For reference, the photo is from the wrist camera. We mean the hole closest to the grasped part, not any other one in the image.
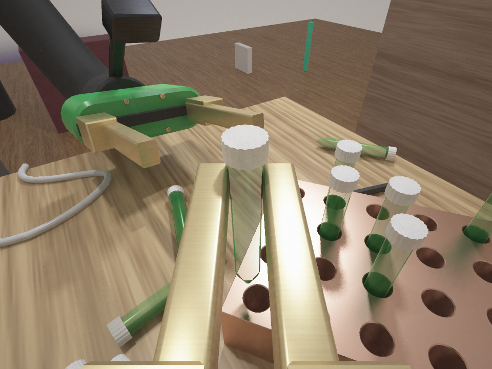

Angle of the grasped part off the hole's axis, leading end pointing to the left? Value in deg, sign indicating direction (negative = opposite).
0
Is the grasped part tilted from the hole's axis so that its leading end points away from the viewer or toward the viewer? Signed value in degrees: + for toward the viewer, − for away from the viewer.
-1
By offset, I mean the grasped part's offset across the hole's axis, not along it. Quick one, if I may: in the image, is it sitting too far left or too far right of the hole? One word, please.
left
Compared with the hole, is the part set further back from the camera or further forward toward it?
Further back
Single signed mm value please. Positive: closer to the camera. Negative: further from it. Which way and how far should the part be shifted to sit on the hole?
3.7
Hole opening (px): (257, 297)
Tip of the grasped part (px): (247, 281)
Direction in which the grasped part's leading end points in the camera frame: [0.01, 0.76, 0.65]
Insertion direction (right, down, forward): [0.01, 0.77, 0.64]
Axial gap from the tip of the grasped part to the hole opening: 10.9 mm
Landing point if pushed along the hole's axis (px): (247, 291)
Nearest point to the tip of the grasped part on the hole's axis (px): (257, 287)
